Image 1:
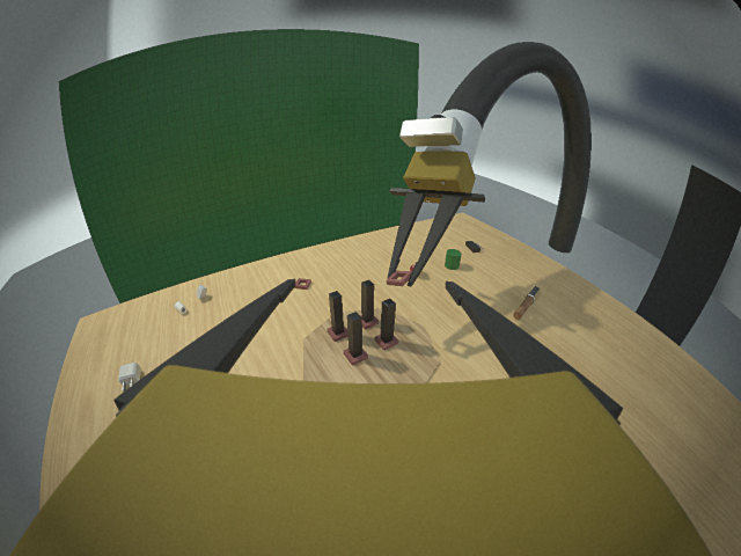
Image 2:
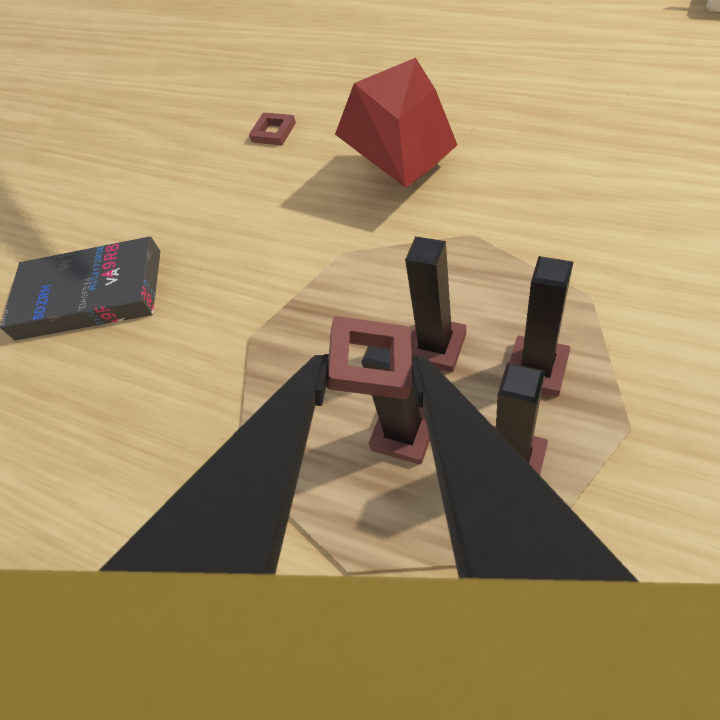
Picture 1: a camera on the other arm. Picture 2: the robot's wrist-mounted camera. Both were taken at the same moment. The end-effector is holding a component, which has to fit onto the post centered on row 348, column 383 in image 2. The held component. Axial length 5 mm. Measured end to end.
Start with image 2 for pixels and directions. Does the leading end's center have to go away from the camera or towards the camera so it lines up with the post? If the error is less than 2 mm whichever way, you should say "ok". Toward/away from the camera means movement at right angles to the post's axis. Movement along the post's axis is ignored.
away
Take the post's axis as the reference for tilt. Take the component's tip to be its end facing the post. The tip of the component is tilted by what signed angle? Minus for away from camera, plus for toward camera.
+3°
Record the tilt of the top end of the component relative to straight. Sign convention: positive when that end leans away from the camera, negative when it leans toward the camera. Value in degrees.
3°
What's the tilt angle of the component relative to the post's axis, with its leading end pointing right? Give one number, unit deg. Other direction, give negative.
-21
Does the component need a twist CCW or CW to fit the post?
It needs a 20° twist CW.
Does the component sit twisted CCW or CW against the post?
It sits twisted 20° CCW.
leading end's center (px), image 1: (400, 280)
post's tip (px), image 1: (389, 301)
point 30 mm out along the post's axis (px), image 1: (390, 277)
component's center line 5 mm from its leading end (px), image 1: (398, 276)
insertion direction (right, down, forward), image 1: [0.00, 0.82, 0.57]
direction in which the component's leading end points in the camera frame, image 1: [0.34, 0.83, 0.44]
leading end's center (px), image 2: (367, 363)
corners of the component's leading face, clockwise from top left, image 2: (330, 328), (405, 338), (407, 400), (326, 390)
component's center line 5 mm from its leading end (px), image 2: (371, 351)
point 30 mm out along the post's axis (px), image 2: (368, 286)
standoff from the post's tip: 19 mm
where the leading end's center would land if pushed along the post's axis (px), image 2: (377, 396)
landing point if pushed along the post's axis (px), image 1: (398, 294)
